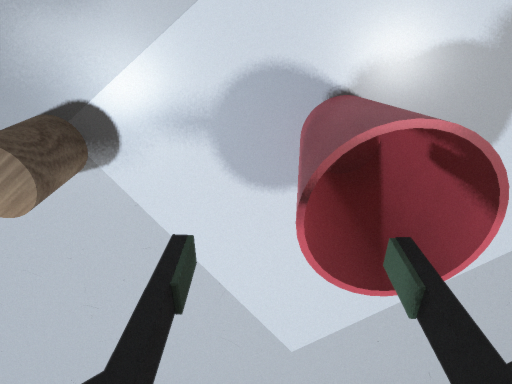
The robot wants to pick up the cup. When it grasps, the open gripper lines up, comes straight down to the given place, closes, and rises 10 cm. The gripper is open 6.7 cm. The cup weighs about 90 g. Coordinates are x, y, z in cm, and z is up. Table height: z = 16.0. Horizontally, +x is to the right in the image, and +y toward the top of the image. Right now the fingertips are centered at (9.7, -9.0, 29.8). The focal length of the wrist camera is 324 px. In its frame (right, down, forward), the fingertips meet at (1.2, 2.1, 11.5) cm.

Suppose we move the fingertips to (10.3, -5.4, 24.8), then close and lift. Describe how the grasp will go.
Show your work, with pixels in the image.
Open fingertips: (223, 112) and (376, 113)
Their height above the table: 8.8 cm
Way in: a finger hits the cup at (398, 130).
Answer: A finger hits the cup on the way in.

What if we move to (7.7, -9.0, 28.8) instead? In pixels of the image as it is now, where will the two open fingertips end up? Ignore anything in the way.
(148, 232) and (323, 234)

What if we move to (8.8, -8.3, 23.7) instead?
(199, 162) and (330, 163)
